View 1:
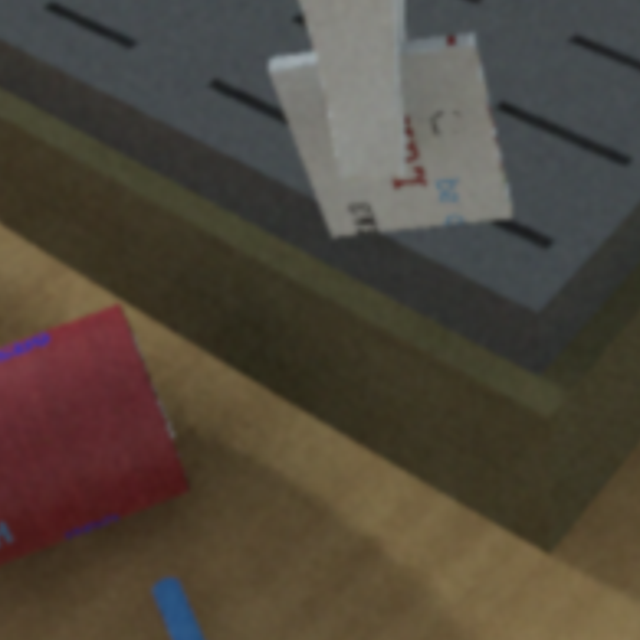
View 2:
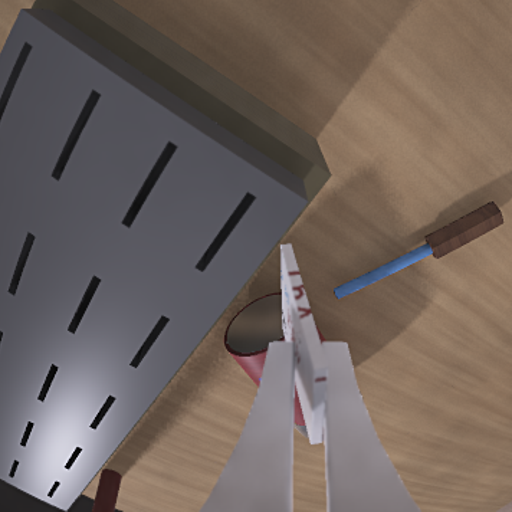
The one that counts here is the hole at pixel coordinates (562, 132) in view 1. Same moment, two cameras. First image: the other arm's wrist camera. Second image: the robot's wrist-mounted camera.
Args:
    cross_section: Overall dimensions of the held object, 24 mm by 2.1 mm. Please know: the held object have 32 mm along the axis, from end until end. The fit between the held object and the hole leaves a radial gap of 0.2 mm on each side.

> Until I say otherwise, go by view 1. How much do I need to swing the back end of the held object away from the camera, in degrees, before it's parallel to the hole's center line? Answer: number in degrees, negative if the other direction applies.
6

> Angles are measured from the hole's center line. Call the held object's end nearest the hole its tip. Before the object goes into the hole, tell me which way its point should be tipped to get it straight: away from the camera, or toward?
Toward

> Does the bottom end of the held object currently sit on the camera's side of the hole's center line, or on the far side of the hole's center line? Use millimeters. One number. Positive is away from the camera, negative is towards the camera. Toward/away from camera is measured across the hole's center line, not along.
-30.4

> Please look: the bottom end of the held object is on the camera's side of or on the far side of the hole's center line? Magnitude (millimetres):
30.4 mm to the camera's side

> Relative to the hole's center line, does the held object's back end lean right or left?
left

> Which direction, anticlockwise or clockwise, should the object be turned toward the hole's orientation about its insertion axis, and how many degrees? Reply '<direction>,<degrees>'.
clockwise,36
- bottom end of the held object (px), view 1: x=421, y=221
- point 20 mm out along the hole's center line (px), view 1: x=562, y=29
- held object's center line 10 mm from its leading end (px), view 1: x=406, y=173
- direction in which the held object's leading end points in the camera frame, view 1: [0.10, 0.56, 0.82]
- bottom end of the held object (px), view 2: x=286, y=288
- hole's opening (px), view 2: x=147, y=186
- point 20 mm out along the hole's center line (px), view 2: x=120, y=225
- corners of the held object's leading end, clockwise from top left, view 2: x=280, y=244, x=290, y=243, x=291, y=325, x=282, y=326
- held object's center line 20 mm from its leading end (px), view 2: x=304, y=358
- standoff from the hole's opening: 12.1 mm
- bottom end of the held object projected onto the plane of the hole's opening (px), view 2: x=283, y=259
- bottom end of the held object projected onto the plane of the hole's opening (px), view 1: x=427, y=283
